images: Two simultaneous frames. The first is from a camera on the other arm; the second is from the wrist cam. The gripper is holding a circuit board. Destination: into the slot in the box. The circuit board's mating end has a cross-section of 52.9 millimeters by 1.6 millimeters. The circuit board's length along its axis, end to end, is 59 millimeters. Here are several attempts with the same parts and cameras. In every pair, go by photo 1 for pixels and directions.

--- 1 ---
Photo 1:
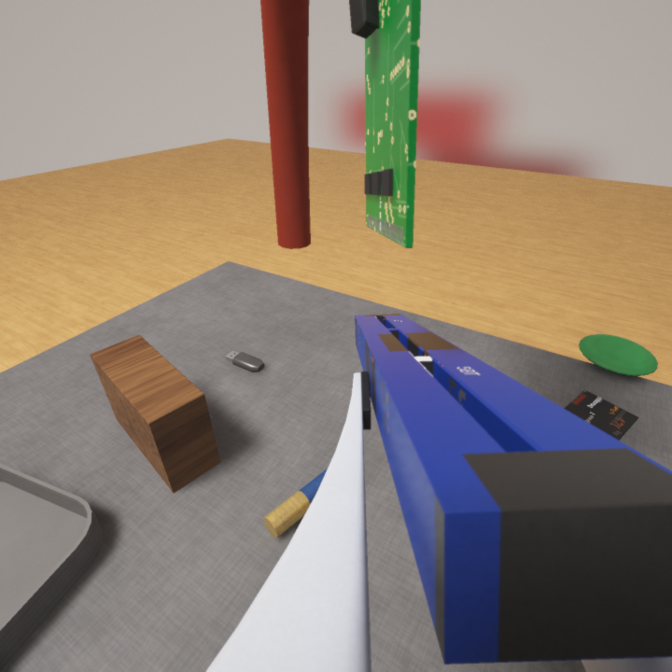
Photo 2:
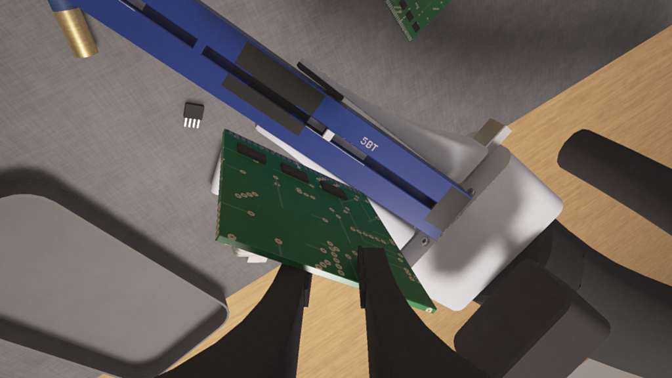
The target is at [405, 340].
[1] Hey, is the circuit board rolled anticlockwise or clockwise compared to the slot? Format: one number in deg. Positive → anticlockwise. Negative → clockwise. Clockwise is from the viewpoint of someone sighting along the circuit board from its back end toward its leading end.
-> 4.5
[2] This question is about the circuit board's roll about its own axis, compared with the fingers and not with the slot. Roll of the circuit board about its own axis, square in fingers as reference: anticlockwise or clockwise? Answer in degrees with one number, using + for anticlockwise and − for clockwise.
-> -30.5
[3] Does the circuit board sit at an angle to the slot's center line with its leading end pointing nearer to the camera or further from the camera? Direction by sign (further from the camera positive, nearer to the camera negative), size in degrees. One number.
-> 11.5
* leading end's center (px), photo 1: [384, 234]

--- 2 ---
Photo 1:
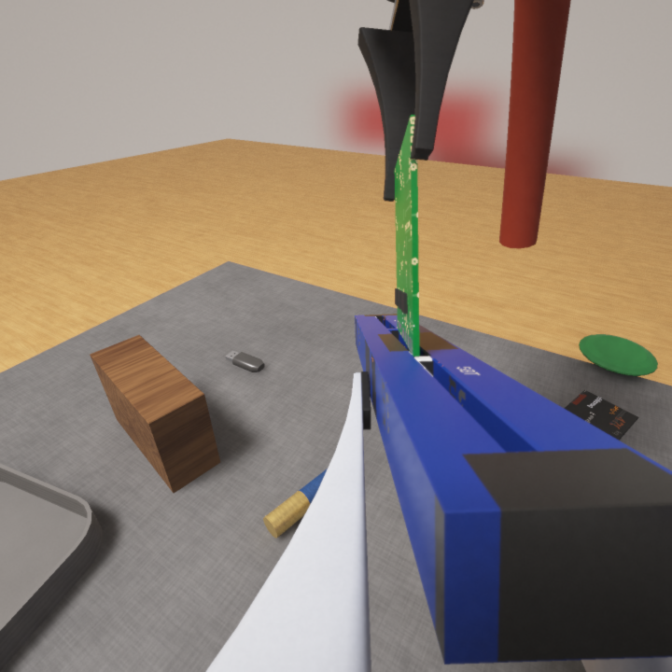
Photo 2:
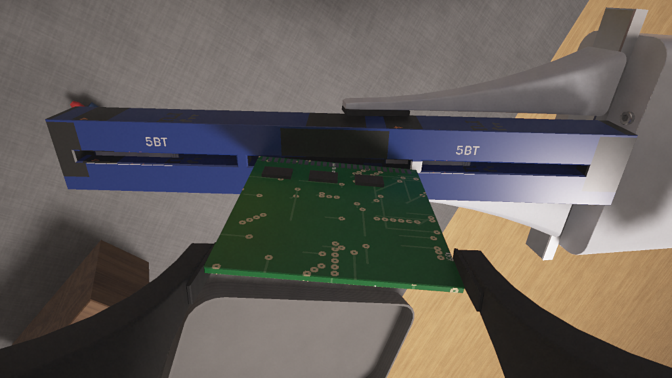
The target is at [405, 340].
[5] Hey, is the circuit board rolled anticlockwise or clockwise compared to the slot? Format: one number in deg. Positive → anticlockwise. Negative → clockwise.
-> -3.9
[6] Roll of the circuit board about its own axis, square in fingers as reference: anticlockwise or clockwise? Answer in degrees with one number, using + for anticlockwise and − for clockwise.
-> -3.9
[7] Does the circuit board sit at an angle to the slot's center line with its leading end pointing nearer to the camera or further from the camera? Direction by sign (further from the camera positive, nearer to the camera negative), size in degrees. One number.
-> 0.5
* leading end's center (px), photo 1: [406, 340]

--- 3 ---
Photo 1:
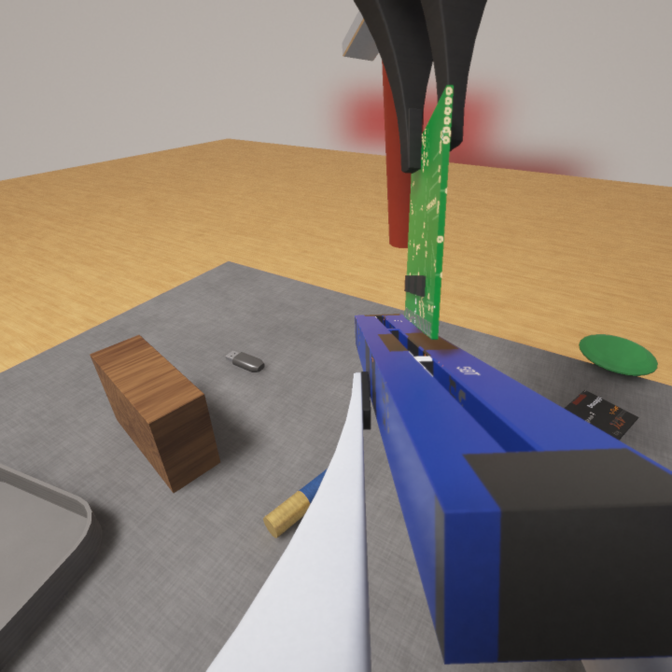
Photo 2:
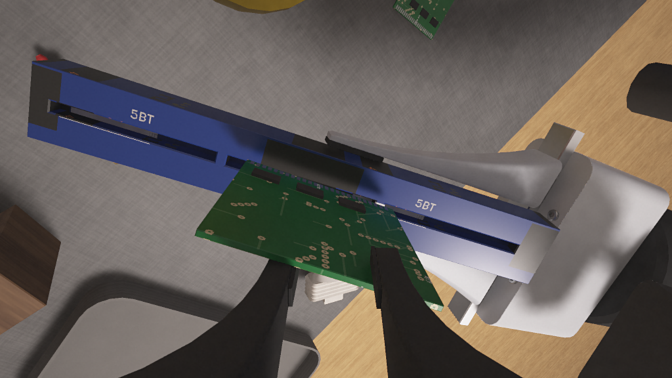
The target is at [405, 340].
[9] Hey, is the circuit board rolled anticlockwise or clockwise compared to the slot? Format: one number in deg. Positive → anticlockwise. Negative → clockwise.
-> -2.1
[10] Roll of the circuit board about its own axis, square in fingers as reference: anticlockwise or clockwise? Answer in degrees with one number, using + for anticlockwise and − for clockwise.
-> -19.3
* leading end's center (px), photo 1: [417, 326]

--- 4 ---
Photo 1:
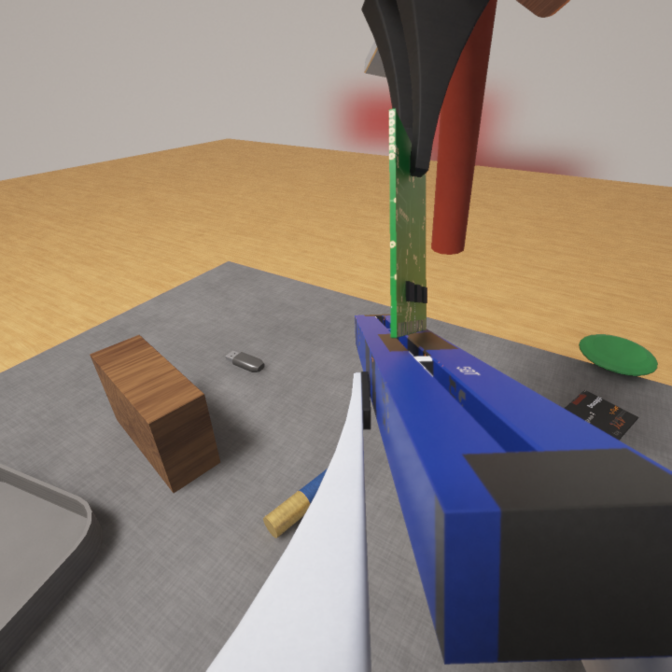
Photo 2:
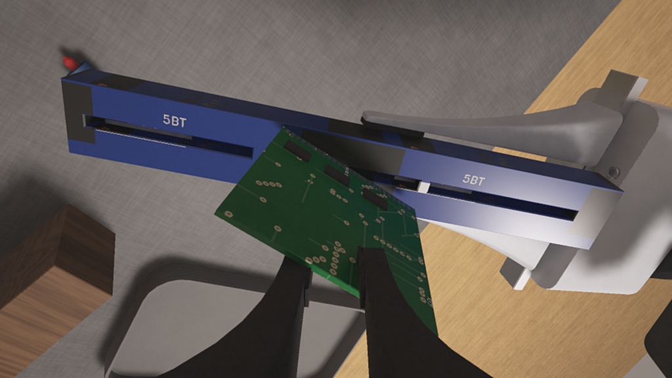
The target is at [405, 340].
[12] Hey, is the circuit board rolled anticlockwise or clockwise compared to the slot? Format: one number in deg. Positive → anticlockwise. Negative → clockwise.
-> -20.5
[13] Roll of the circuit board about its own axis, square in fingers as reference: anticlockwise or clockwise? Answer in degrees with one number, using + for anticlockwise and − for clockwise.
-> -31.0
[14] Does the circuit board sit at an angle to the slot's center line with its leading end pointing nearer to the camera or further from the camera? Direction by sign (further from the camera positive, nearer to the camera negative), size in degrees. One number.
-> -5.2
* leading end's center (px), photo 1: [411, 333]

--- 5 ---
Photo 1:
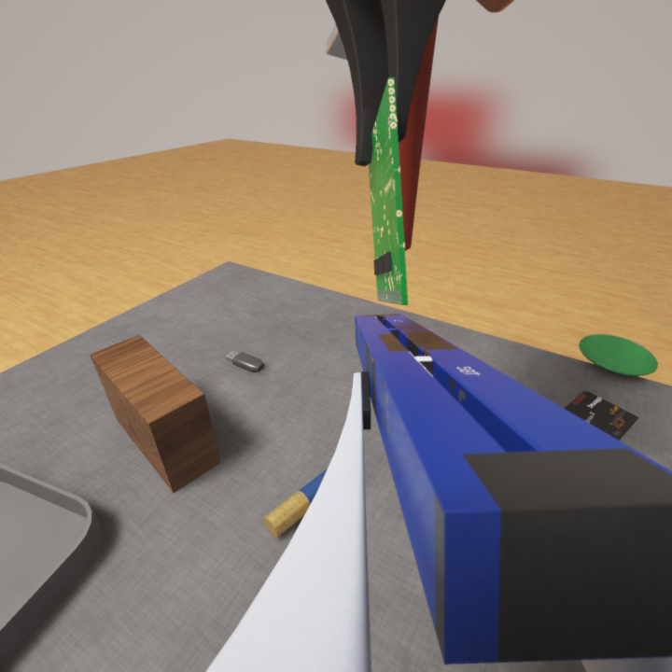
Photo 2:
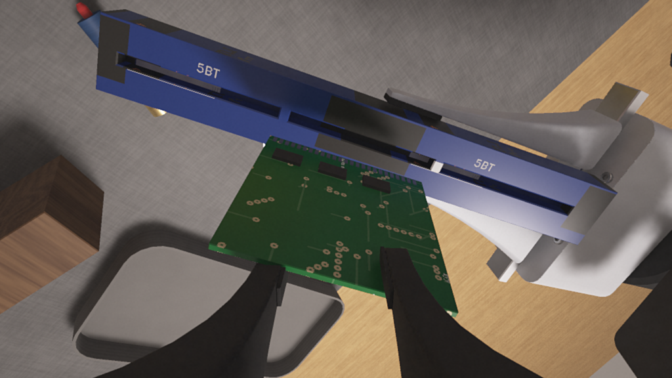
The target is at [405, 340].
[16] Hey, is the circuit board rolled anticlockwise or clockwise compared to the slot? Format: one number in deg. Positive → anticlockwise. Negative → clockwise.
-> 1.8
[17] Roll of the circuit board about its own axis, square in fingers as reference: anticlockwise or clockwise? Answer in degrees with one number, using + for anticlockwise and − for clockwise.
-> -16.1
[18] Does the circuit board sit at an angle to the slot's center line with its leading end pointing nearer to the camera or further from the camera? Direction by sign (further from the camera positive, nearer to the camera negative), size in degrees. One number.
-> -1.5
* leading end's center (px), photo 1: [390, 302]
